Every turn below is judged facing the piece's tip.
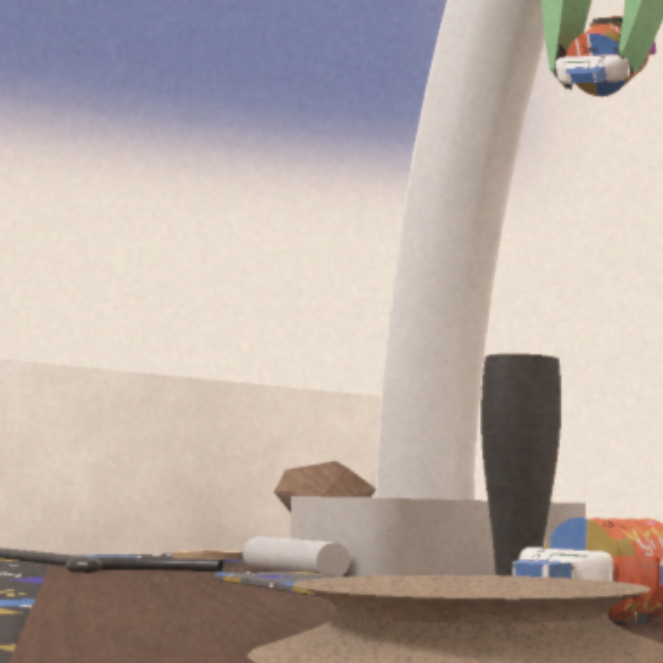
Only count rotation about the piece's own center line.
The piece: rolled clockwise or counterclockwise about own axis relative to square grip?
clockwise
